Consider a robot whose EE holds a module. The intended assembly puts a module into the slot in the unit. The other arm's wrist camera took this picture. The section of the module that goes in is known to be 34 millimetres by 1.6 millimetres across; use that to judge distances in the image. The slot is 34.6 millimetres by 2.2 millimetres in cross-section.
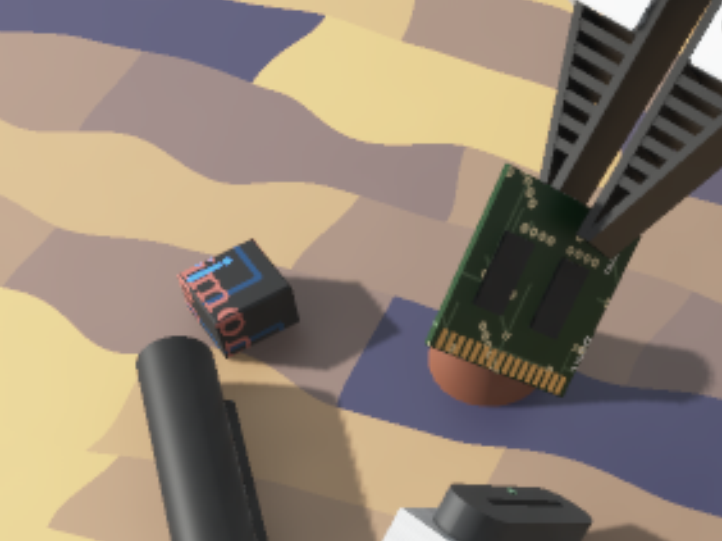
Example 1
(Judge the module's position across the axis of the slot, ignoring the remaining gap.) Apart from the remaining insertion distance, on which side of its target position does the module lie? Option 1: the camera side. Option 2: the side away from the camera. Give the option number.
1

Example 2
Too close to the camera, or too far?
Too close.

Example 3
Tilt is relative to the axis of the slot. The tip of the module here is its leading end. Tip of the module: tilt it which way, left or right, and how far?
3° to the left

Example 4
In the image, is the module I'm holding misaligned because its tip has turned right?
Yes

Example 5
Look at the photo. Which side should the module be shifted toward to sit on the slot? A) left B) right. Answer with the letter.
B
